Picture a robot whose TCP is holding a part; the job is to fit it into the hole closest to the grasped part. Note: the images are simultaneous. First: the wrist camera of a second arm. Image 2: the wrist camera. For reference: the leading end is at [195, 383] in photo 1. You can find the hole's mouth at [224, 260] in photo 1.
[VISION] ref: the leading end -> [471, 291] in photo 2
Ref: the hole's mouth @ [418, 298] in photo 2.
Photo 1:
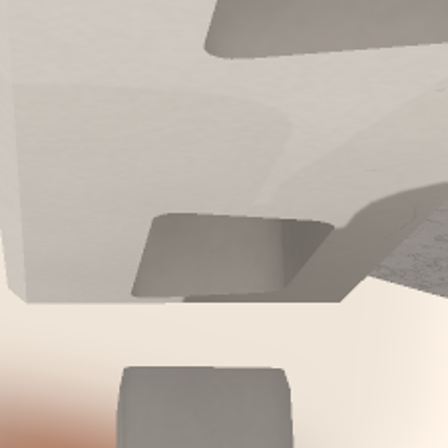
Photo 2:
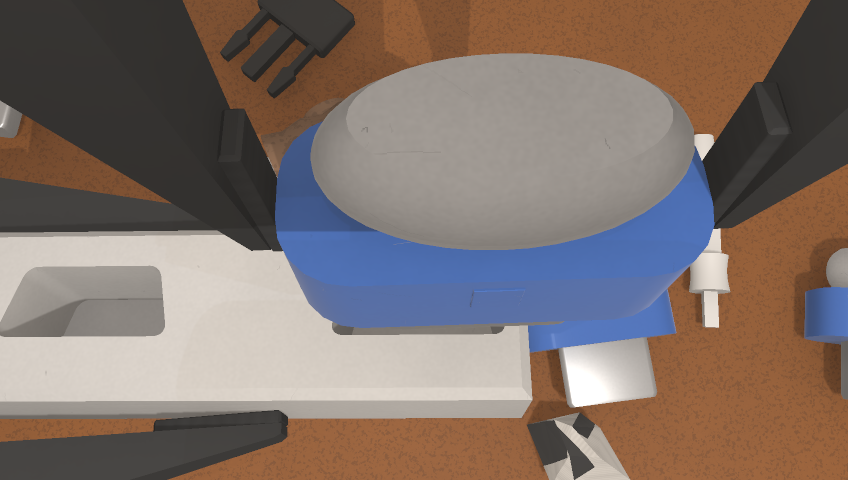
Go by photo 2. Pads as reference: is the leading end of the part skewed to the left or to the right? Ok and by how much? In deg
2° left
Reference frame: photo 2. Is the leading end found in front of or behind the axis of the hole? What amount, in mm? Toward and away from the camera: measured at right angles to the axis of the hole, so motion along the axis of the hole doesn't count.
1.8 mm in front
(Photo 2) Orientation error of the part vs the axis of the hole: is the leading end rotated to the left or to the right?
left
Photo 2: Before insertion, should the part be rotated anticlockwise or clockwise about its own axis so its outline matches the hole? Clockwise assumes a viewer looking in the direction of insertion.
clockwise
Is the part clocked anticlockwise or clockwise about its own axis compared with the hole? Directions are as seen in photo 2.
anticlockwise
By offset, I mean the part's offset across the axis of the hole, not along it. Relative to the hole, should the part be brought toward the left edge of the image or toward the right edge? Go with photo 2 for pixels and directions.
It should be brought toward the left edge.
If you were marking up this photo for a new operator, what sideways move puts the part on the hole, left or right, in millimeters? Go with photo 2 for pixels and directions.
Left, 9.7 mm
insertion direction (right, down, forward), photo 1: [-0.01, -0.91, 0.42]
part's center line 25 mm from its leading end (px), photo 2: [484, 231]
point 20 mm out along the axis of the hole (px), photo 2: [412, 257]
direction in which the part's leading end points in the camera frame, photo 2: [0.00, 0.41, 0.91]
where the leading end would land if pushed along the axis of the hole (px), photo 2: [470, 306]
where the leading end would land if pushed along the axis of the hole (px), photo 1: [191, 284]
